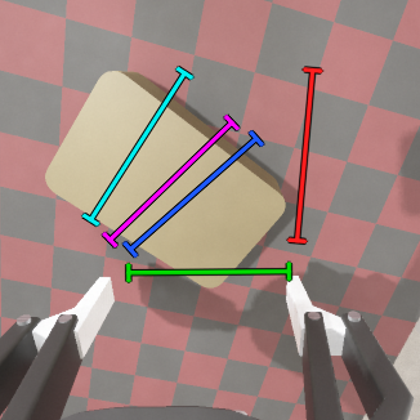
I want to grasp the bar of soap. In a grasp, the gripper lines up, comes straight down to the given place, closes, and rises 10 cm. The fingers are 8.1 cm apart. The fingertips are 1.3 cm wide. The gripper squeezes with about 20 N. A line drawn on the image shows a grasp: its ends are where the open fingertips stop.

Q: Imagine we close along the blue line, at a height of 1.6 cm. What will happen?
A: It's held firmly, and lifts cleanly.
